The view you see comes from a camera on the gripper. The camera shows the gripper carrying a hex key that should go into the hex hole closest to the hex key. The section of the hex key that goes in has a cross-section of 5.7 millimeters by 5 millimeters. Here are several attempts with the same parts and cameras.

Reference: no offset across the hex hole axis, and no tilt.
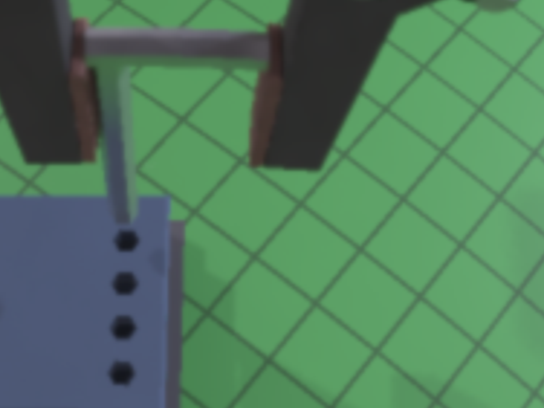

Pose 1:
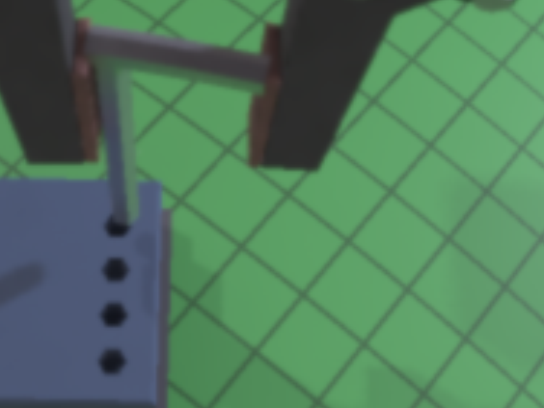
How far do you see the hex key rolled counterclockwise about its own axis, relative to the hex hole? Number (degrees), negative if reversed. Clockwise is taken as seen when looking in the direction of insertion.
-11
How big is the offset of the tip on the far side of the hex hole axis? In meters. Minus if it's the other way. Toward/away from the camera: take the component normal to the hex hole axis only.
-0.001

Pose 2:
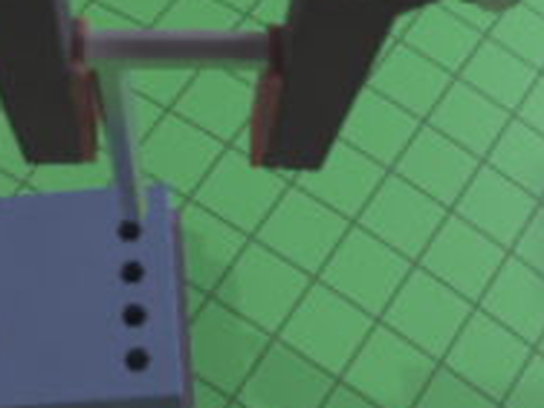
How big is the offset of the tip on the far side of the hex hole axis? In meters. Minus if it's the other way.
-0.003

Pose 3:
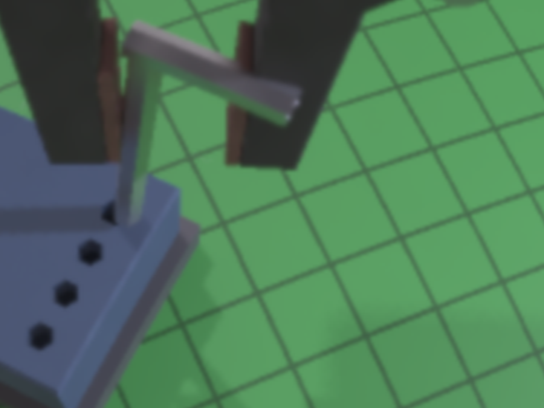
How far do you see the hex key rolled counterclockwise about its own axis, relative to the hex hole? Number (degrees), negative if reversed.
4
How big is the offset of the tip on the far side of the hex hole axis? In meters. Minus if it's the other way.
-0.002

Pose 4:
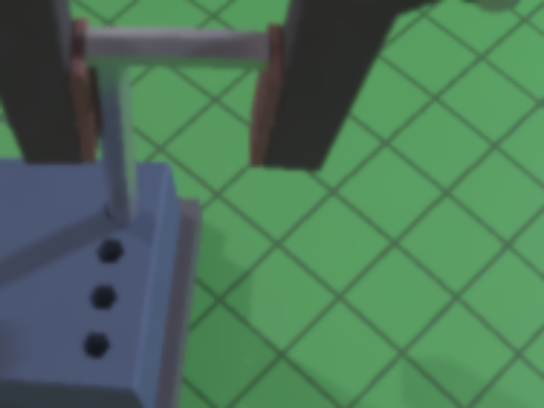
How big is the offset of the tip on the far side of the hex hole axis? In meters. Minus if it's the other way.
-0.002

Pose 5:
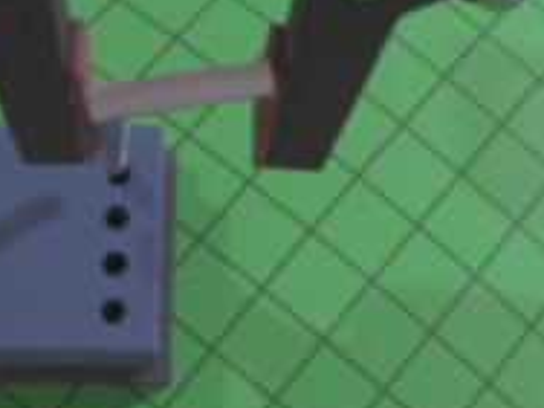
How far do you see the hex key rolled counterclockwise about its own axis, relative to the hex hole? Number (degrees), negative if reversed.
12

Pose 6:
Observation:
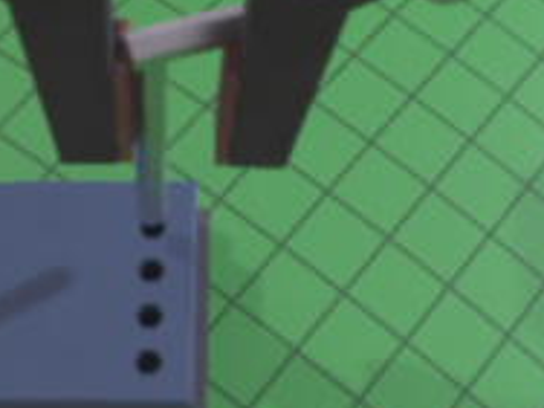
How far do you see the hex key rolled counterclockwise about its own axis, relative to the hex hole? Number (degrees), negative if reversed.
20
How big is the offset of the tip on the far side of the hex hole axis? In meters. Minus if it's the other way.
-0.001
